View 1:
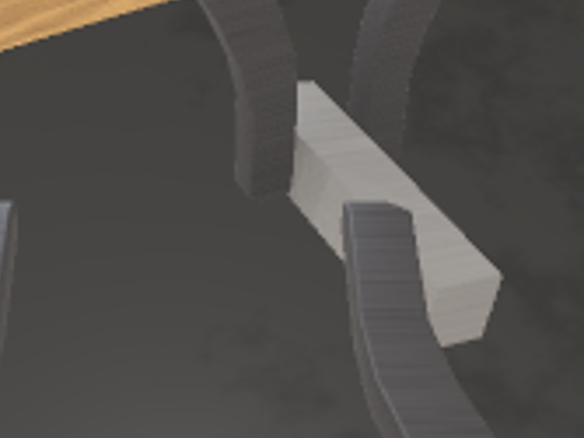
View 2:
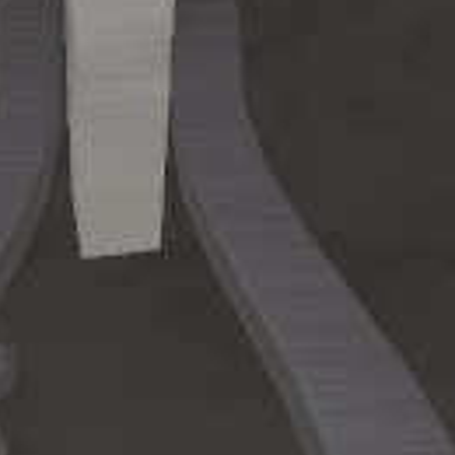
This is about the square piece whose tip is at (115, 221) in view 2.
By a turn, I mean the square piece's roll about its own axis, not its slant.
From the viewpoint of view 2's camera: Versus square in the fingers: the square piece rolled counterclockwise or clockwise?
Counterclockwise
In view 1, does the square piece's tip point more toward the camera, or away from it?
Toward
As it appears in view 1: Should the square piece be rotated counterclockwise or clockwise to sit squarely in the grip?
Counterclockwise
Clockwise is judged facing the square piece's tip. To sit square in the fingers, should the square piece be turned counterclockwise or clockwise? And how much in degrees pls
Counterclockwise, 8 deg
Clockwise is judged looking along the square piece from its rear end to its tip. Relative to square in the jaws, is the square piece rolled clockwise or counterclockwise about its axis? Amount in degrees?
Counterclockwise, 8 deg
